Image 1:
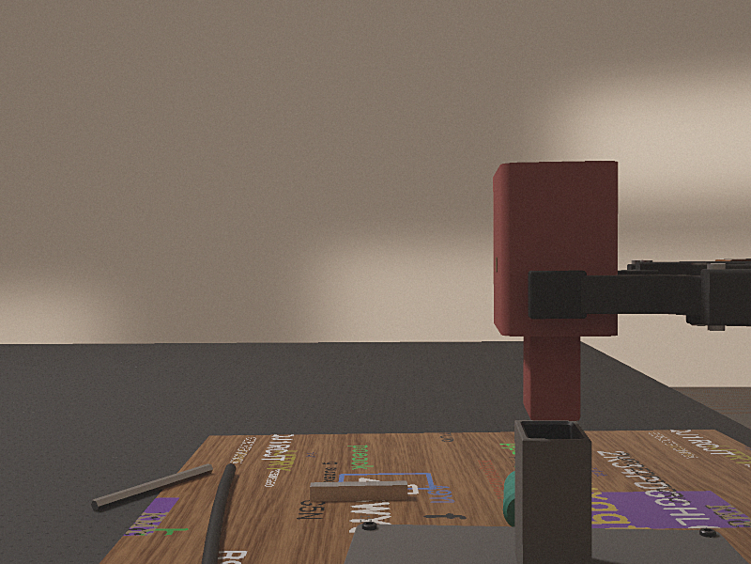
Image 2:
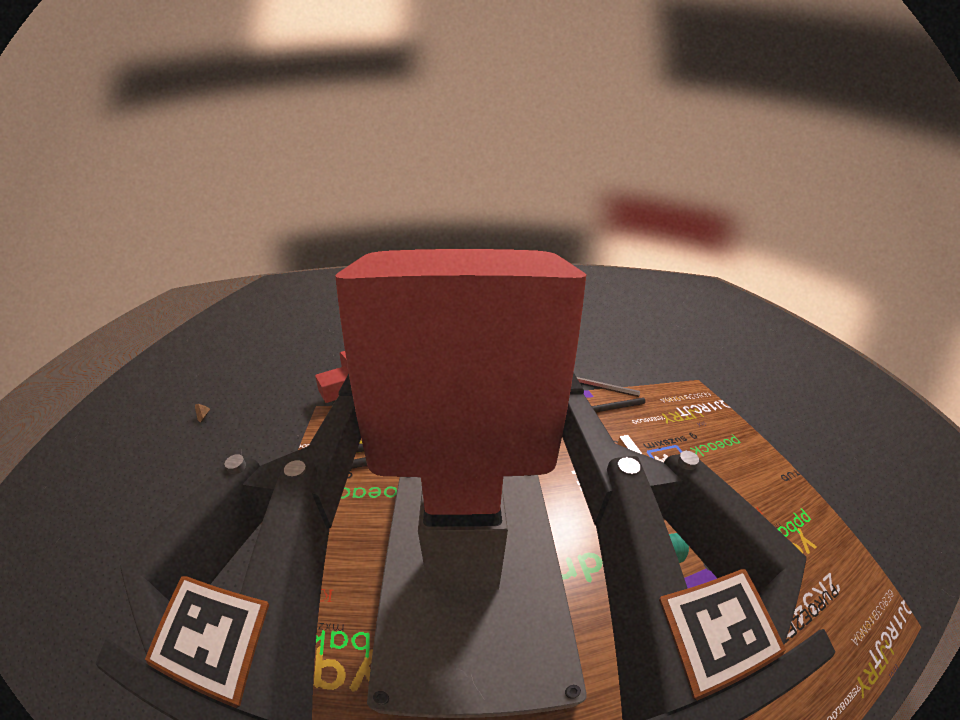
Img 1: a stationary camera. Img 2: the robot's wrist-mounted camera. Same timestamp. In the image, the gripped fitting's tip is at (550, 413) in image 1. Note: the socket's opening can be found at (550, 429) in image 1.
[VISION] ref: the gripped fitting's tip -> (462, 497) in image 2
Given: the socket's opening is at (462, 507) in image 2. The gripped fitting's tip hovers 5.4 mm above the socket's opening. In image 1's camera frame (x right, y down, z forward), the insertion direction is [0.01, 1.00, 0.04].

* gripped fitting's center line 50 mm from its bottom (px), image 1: (550, 262)
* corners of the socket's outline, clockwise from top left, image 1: (522, 421), (570, 421), (581, 438), (529, 437)
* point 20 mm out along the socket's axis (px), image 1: (550, 369)
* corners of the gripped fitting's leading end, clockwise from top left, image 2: (429, 482), (494, 481), (498, 513), (426, 514)
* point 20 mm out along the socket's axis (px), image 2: (461, 468)
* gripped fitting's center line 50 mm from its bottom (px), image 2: (461, 372)
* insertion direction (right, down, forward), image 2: [-0.01, 0.89, 0.46]
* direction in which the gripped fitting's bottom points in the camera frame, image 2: [-0.01, 0.89, 0.46]
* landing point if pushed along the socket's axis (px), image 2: (462, 507)
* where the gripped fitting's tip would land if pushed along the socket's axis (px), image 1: (550, 429)
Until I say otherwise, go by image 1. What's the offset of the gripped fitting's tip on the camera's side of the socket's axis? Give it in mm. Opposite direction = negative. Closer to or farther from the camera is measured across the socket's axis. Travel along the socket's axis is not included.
0.0
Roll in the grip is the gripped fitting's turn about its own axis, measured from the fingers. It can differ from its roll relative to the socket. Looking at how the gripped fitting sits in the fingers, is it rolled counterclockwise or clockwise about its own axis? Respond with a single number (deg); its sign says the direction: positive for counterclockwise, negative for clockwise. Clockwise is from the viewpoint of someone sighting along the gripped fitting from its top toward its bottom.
0
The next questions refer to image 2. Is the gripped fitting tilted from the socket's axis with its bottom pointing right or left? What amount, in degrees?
0°
